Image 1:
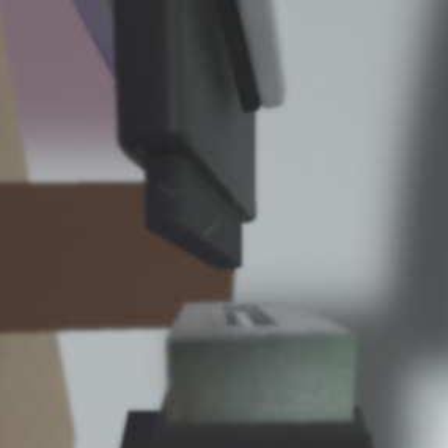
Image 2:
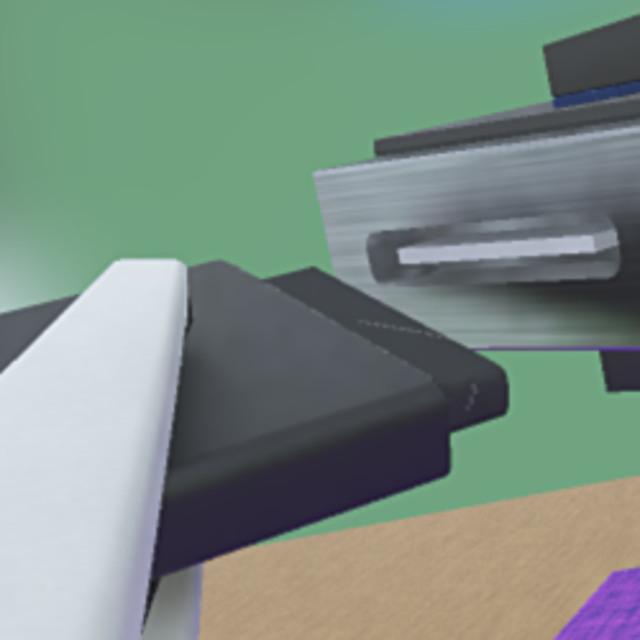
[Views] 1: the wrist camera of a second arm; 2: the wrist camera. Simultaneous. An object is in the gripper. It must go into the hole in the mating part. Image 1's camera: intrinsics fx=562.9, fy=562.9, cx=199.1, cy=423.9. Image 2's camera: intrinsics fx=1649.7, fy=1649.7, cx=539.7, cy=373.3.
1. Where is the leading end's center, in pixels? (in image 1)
(203, 252)
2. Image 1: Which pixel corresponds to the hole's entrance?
(244, 313)
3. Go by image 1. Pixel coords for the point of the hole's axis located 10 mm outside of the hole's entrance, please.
(244, 224)
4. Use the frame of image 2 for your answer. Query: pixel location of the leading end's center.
(403, 335)
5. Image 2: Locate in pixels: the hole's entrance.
(482, 252)
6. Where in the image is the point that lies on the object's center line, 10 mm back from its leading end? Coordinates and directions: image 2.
(290, 368)
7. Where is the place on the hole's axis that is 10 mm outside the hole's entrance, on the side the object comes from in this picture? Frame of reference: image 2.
(385, 281)
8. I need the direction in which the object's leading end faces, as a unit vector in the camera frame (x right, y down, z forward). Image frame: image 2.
[0.81, -0.26, 0.53]
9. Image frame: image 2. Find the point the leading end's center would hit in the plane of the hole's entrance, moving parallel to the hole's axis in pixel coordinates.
(470, 313)
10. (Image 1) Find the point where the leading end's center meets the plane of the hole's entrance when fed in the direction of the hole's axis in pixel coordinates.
(204, 311)
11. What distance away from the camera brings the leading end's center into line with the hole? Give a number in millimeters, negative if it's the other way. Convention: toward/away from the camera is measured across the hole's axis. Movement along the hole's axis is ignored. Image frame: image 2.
-3.7
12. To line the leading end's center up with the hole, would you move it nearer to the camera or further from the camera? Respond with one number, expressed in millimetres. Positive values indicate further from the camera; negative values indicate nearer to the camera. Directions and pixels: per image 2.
-3.7
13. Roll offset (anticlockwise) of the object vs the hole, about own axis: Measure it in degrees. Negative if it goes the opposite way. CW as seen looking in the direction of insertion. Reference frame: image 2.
-16
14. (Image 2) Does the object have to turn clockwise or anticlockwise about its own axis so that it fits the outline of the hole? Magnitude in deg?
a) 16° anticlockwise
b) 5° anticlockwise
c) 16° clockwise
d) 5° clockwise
a
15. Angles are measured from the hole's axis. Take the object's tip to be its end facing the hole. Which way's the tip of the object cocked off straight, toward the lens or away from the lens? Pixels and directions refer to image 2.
Toward
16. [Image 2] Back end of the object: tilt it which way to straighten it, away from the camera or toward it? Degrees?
Toward the camera, 9°
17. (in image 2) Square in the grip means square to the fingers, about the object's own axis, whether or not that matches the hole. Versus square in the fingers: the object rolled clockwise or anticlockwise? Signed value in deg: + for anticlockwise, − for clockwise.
3
